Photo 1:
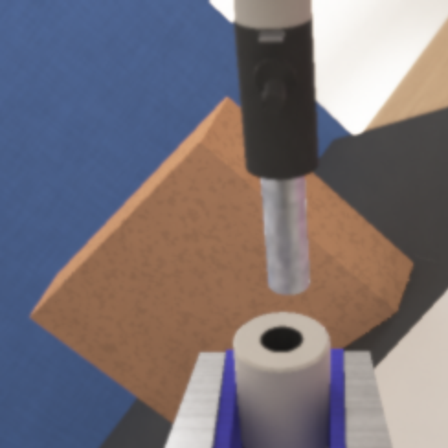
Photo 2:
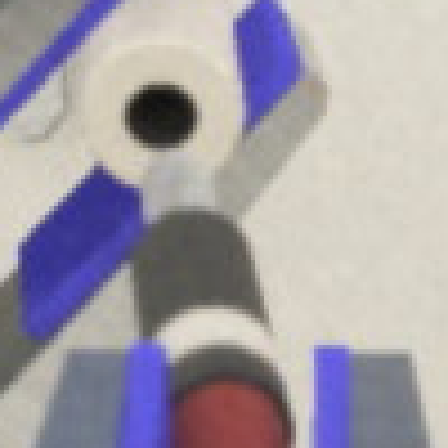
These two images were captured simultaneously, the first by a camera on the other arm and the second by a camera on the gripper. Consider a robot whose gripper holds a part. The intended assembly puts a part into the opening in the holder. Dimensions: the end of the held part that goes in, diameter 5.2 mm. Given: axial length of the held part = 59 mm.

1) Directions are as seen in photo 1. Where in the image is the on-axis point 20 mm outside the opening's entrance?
[276, 206]
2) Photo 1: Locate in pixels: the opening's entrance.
[281, 339]
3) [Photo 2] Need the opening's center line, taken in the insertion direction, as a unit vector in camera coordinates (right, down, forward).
[-0.11, -0.56, 0.82]
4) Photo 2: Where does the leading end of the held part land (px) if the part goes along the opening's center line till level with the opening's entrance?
[170, 130]
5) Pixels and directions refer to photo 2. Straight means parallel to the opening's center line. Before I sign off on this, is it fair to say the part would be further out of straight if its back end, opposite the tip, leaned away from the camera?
No
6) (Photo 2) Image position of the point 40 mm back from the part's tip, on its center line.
[221, 417]
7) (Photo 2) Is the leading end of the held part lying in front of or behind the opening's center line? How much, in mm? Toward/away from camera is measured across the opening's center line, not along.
Behind, 1.2 mm
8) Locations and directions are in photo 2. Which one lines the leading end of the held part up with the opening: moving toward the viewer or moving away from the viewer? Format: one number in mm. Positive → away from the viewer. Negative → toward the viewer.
-1.2
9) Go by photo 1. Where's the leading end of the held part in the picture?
[289, 284]
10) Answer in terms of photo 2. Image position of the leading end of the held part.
[175, 180]
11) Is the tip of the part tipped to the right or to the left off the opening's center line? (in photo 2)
Left
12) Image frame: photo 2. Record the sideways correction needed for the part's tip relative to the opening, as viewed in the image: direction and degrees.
Right, 2°
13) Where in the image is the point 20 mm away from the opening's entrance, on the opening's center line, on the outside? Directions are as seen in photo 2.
[170, 234]
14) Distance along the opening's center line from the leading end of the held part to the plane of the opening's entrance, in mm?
8.9 mm
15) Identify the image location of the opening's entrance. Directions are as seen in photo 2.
[161, 116]
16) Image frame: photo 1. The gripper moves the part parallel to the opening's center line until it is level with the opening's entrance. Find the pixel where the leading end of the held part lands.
[291, 340]
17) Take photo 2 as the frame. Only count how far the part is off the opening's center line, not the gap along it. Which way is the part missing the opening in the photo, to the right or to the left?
It's missing it to the right.
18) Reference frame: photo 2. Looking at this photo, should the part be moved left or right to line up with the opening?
It should be moved left.
